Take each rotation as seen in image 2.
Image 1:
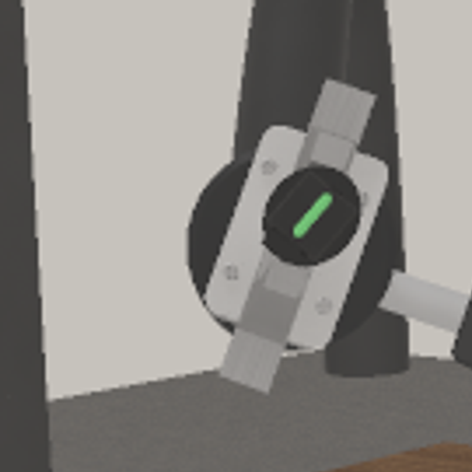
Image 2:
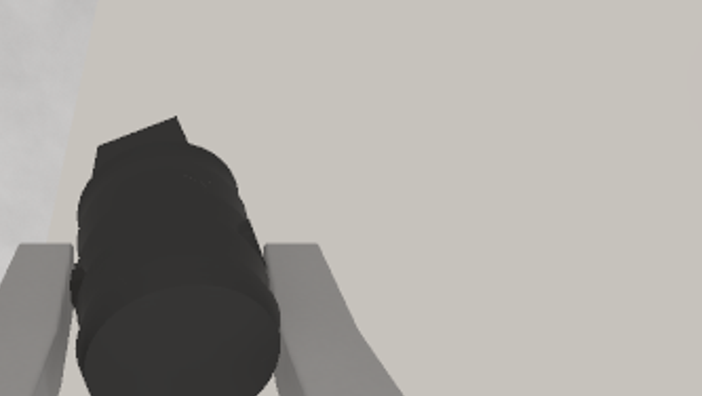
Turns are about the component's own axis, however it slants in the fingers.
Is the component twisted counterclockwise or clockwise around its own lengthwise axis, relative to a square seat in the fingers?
counterclockwise

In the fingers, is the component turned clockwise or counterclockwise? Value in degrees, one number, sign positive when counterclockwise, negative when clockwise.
20

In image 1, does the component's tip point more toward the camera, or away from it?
toward
